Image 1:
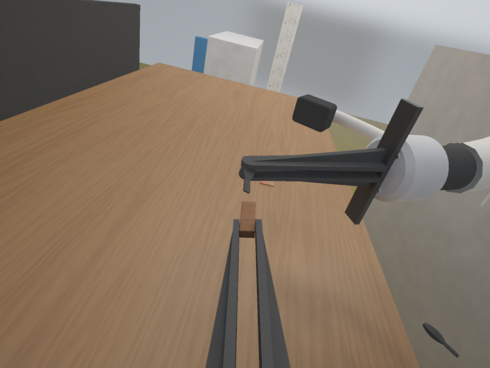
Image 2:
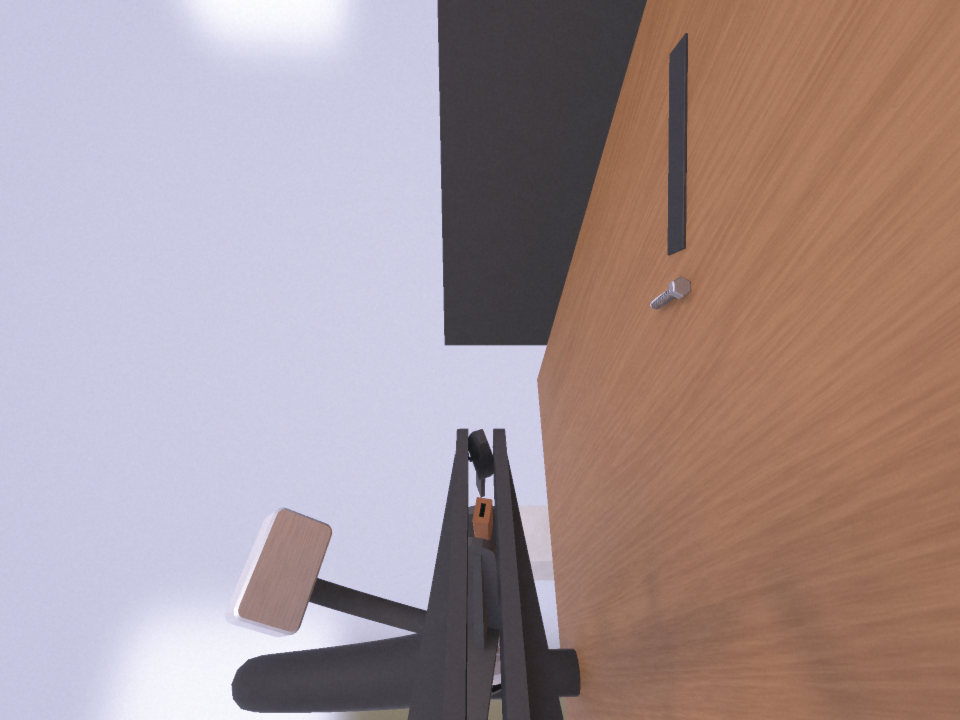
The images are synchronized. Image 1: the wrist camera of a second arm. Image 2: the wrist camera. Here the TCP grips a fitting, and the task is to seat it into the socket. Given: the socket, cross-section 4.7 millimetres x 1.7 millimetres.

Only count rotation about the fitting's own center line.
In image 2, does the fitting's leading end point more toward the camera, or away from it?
Away
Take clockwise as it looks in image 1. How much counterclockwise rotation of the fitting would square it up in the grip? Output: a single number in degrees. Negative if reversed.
18.5
